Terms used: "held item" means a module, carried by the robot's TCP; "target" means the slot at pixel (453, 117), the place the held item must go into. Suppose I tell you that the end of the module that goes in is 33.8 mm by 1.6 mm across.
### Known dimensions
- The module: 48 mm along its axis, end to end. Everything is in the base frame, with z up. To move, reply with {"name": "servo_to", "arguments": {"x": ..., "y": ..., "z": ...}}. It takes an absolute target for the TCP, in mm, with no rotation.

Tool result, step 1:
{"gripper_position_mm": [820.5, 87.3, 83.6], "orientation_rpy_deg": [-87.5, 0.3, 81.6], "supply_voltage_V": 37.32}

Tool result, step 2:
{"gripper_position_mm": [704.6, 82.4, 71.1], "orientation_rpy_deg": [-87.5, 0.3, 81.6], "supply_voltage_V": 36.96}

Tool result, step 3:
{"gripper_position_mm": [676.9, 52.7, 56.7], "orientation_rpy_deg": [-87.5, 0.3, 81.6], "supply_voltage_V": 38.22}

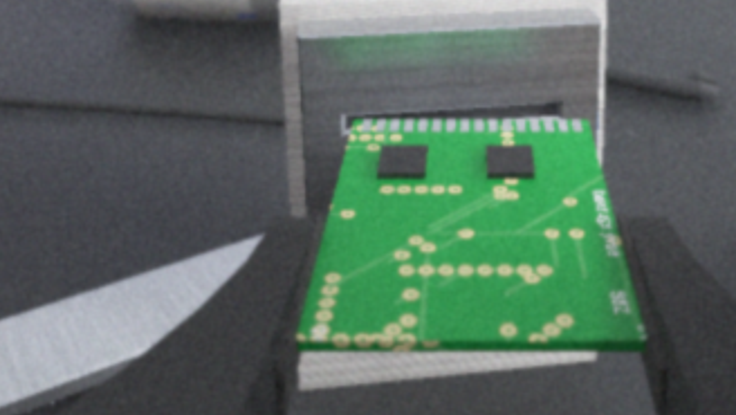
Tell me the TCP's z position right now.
56.7
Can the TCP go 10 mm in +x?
{"name": "servo_to", "arguments": {"x": 686.9, "y": 52.7, "z": 56.7}}
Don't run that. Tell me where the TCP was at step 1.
[820.5, 87.3, 83.6]
